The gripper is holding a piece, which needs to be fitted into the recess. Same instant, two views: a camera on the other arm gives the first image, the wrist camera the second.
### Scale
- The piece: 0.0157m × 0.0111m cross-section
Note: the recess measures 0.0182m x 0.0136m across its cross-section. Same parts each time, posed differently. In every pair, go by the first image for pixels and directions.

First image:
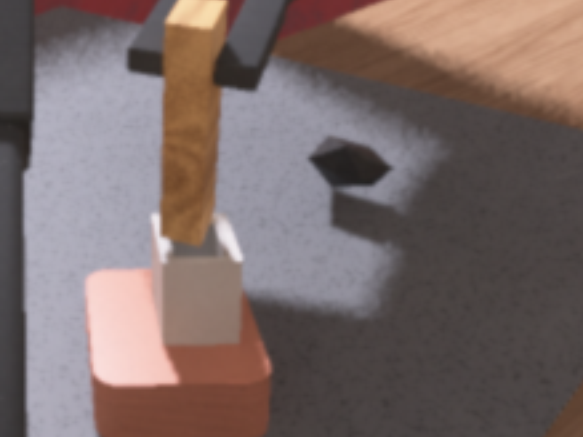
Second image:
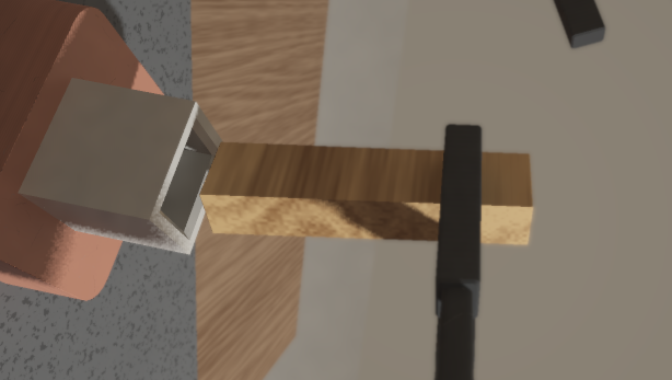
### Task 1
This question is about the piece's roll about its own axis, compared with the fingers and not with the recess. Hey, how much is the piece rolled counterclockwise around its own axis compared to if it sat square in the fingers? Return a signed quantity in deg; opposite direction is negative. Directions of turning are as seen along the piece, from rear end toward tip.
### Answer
0.0
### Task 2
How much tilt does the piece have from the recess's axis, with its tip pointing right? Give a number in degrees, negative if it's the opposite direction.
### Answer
-1.2
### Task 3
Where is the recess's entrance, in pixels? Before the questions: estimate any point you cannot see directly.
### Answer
(195, 236)
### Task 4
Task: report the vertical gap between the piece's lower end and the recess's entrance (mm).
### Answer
4

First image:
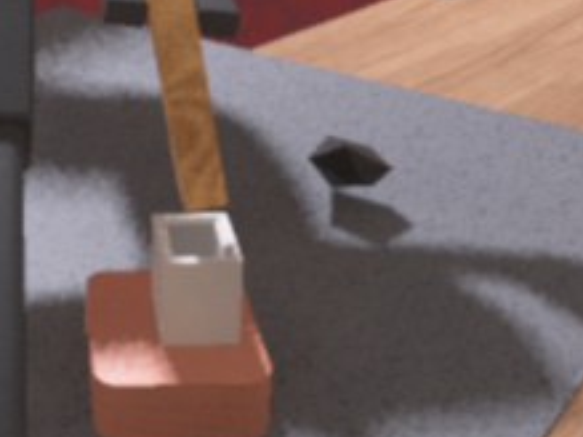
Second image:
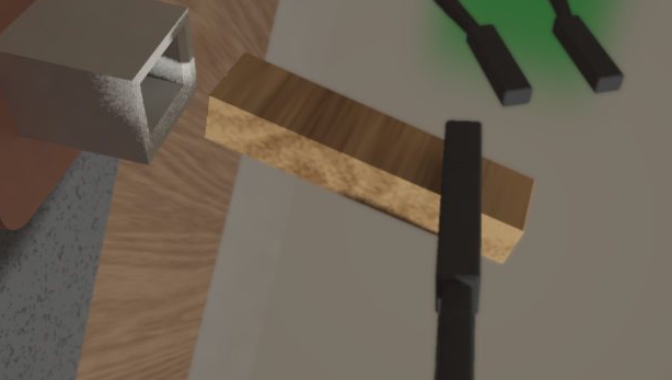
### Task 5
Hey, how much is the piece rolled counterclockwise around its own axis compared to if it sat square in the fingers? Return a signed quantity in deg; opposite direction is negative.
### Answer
-1.9
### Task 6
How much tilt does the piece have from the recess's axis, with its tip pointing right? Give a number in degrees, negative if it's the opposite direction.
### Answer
10.1
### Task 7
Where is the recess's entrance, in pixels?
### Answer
(195, 236)
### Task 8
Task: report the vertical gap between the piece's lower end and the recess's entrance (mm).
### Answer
12
